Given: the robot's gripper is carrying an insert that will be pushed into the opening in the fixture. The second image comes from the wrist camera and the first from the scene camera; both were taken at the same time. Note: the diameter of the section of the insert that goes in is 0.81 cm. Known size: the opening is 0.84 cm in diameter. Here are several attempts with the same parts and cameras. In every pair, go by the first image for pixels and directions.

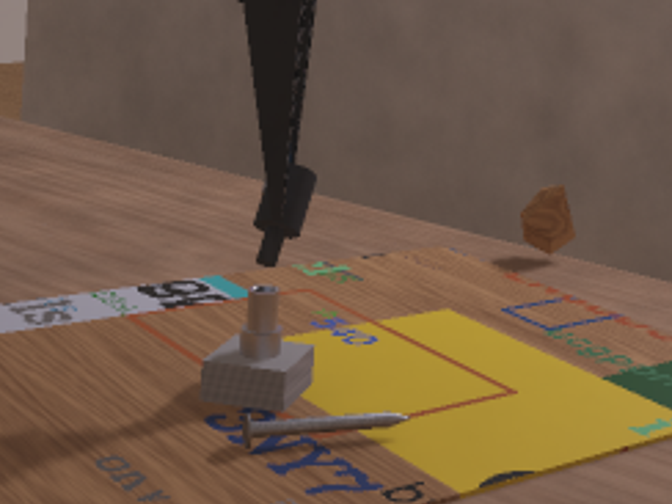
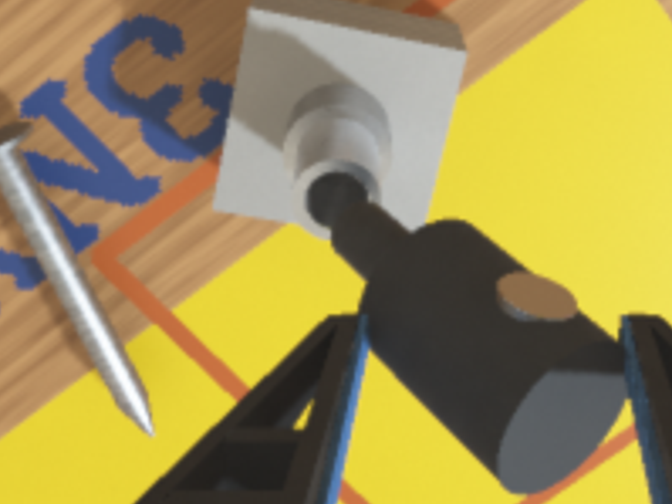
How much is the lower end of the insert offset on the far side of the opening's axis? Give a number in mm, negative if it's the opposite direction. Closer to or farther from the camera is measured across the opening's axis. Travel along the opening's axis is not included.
3
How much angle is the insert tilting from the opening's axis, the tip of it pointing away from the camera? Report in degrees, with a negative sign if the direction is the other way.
-32

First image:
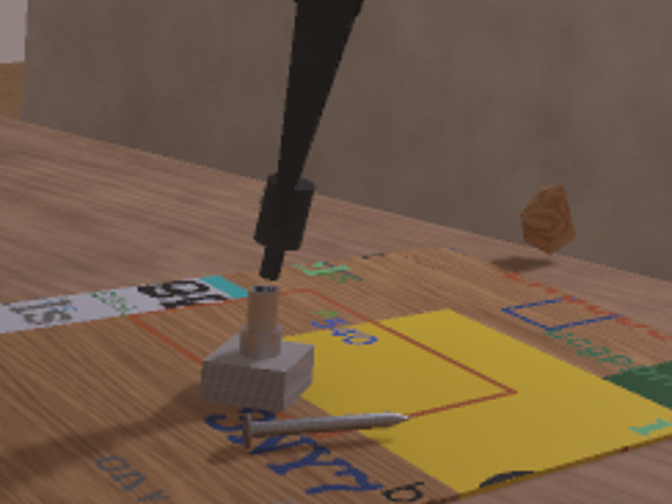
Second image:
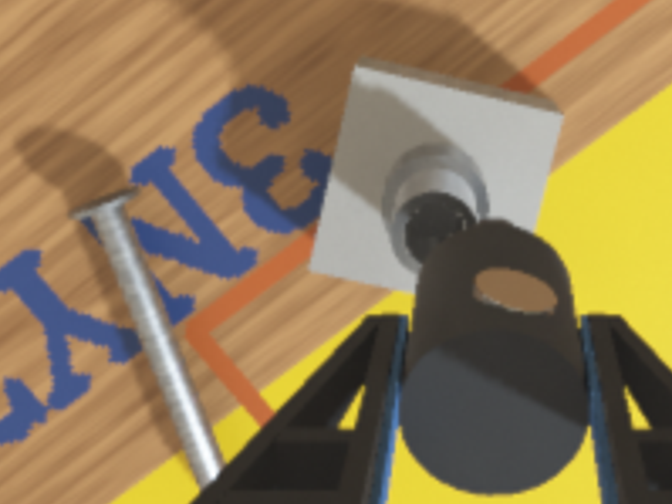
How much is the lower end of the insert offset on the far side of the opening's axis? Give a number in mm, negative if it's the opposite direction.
8
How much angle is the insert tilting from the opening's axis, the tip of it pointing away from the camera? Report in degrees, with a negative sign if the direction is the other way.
4

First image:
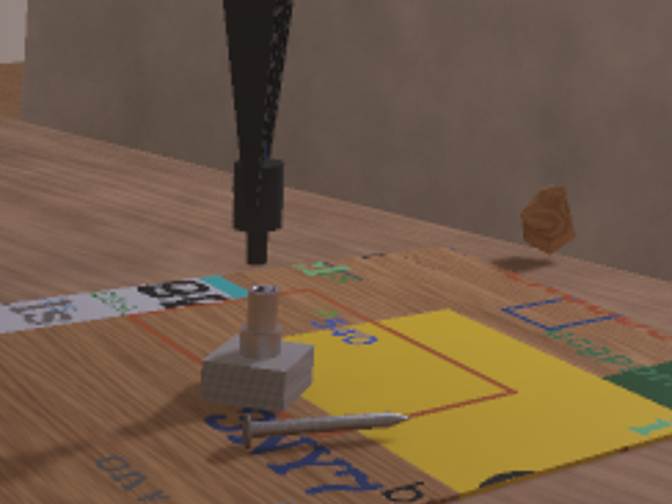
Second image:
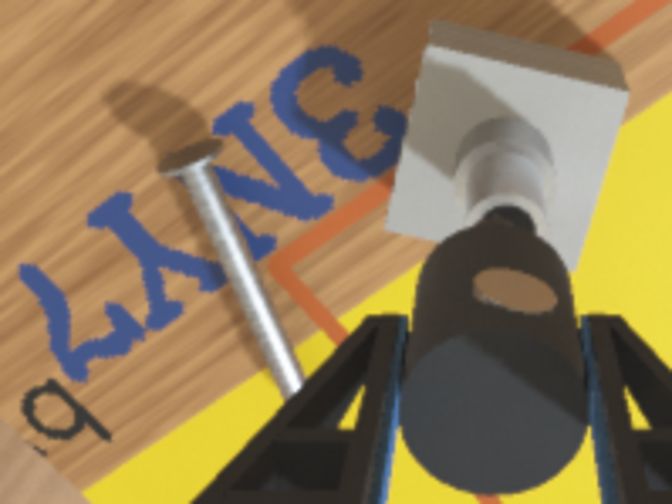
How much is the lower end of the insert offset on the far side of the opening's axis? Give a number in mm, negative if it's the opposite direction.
-1
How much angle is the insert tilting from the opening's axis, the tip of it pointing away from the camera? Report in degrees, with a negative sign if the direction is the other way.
0

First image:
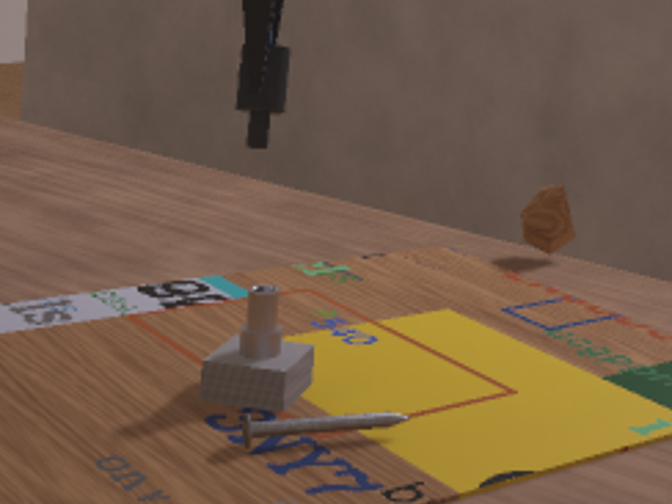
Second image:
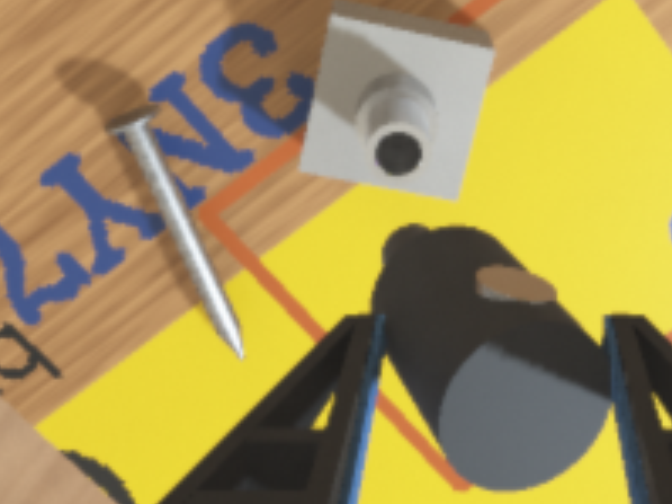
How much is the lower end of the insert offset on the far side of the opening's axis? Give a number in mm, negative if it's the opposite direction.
1
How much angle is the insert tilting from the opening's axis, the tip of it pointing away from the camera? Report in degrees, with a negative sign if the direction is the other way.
-16

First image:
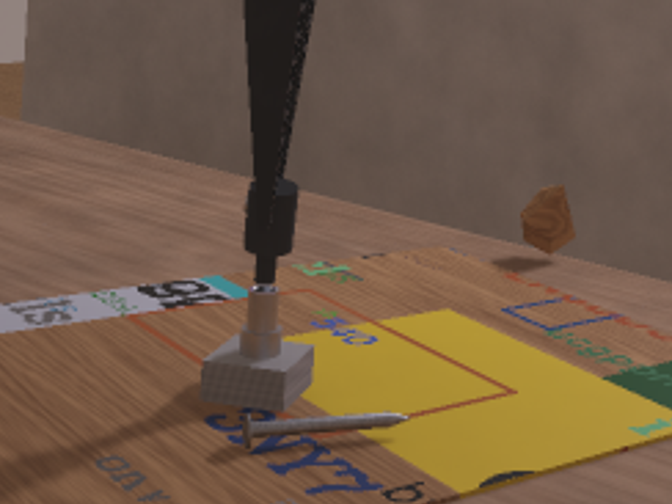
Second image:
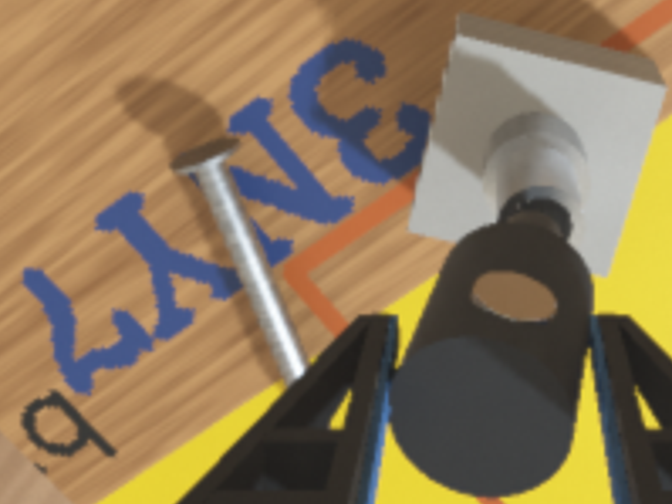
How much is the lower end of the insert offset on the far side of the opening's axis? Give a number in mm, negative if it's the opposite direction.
-1
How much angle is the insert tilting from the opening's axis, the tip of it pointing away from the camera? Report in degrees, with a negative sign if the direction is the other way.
10

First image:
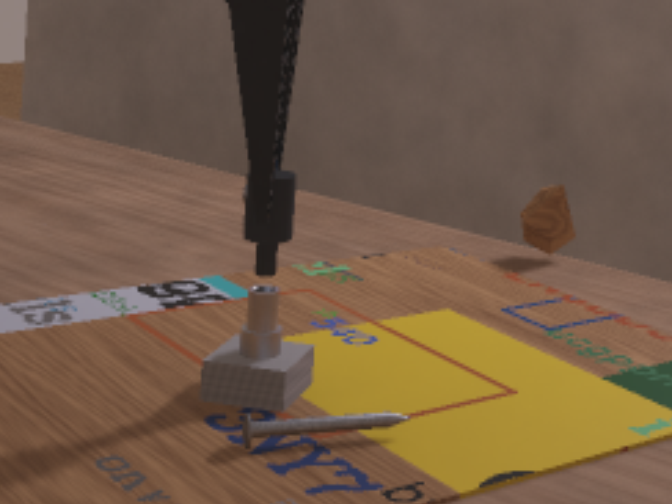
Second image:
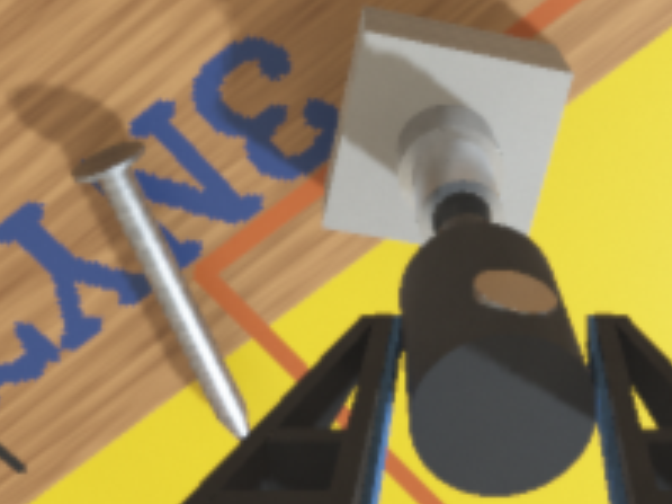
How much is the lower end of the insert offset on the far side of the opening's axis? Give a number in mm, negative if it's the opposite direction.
0
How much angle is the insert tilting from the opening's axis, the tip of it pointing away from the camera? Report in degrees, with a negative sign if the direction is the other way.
0
